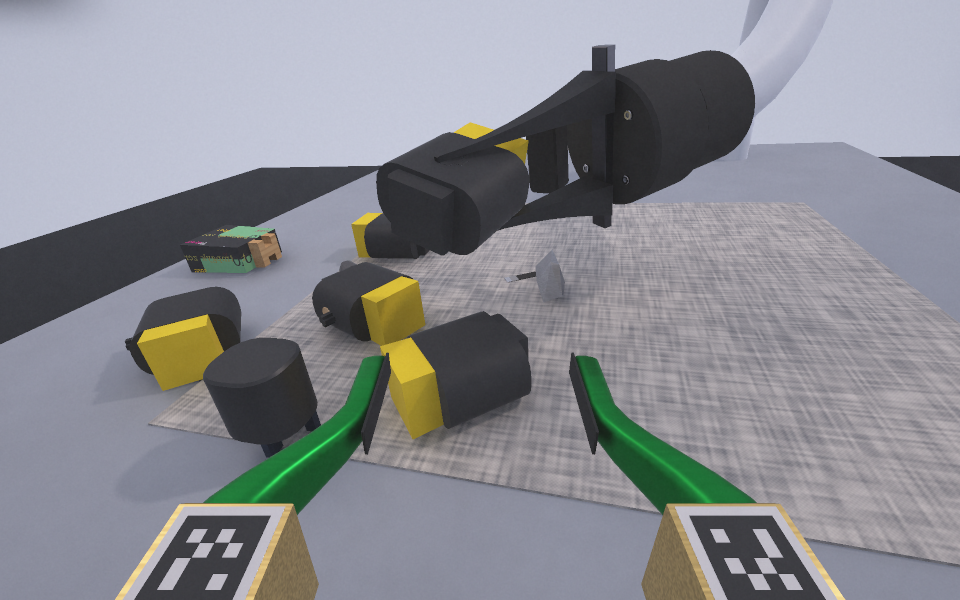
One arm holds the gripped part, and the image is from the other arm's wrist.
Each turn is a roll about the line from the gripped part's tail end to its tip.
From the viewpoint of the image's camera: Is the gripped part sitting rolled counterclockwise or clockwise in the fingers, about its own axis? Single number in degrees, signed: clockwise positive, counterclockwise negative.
15

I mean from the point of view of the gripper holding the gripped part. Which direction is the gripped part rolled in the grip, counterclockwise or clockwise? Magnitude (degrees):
Counterclockwise, 15 degrees

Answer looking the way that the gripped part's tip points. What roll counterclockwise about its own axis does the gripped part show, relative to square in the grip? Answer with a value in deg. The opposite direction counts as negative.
15
